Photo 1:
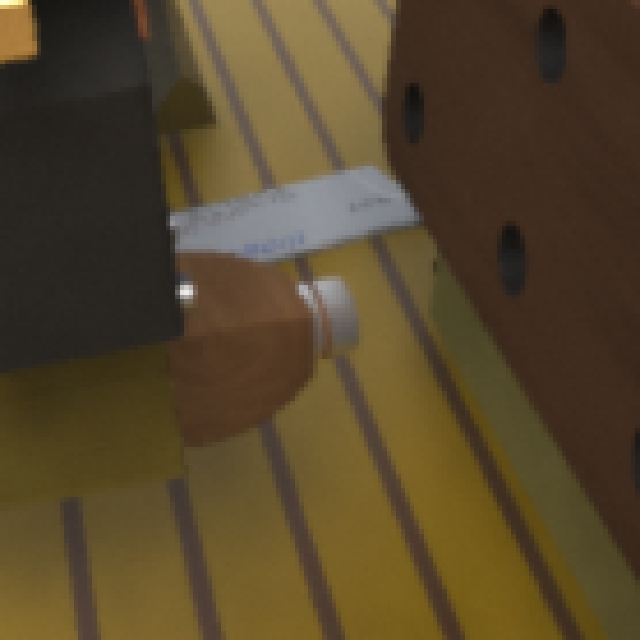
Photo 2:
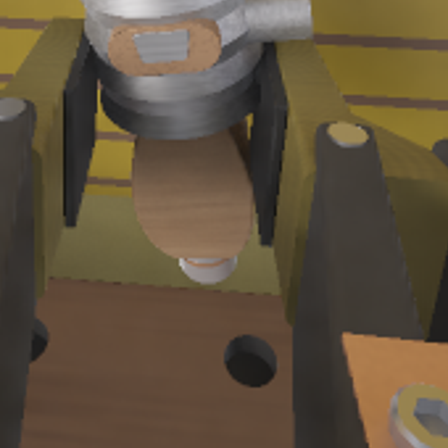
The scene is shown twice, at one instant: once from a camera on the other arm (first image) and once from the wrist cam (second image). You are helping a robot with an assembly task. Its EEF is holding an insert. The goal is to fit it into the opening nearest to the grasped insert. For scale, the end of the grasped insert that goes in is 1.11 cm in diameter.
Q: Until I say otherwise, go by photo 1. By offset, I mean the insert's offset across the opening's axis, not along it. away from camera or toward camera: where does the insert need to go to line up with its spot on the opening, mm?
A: away from camera, 6.7 mm
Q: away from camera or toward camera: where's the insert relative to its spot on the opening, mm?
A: toward camera, 6.7 mm
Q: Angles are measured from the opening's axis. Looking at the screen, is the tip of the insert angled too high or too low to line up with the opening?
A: Too high
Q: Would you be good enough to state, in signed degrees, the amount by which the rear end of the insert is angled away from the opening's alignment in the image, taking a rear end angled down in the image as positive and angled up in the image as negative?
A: +9°
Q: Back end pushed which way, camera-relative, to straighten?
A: Away from the camera.
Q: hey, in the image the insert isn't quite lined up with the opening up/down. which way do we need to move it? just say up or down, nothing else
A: up
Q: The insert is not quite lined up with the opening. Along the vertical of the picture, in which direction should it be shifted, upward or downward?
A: Upward
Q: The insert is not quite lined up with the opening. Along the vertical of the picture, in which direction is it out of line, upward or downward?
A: Downward
